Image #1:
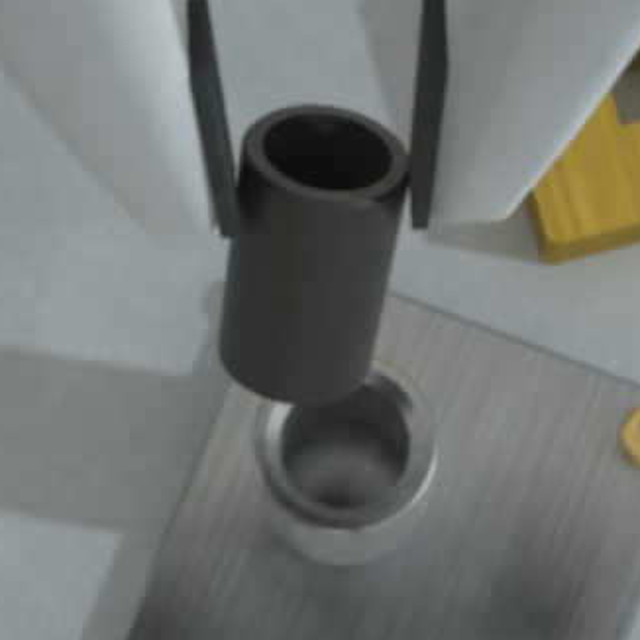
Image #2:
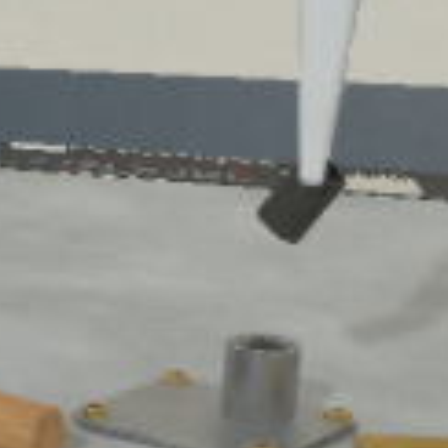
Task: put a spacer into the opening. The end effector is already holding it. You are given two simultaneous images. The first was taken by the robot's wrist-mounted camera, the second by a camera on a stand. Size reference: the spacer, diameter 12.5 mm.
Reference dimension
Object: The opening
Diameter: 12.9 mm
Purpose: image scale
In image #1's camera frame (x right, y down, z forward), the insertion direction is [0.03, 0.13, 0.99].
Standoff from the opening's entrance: 28.1 mm
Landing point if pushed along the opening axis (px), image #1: (303, 436)
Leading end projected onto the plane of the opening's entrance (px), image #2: (267, 338)
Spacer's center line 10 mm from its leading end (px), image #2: (303, 195)
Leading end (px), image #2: (278, 225)
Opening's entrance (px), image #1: (344, 441)
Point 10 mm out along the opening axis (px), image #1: (344, 415)
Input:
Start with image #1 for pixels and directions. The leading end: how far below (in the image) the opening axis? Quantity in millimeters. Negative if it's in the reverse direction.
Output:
-0.5
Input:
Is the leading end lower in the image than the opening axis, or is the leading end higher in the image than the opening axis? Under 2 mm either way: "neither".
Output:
neither
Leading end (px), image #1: (294, 352)
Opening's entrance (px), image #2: (264, 342)
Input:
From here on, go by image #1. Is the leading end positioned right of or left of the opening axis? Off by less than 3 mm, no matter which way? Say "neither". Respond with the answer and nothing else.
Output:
Left
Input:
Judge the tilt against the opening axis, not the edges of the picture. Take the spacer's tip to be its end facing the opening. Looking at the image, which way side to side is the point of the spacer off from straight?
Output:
Left
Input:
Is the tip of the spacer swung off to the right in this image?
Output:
No.
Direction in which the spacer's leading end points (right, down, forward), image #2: [-0.59, 0.70, 0.40]
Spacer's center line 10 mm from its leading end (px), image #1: (311, 251)
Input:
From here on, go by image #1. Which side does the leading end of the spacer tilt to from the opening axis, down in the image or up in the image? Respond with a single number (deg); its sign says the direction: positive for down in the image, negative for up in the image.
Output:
+32
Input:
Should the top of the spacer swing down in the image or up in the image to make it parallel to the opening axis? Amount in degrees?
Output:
32° down
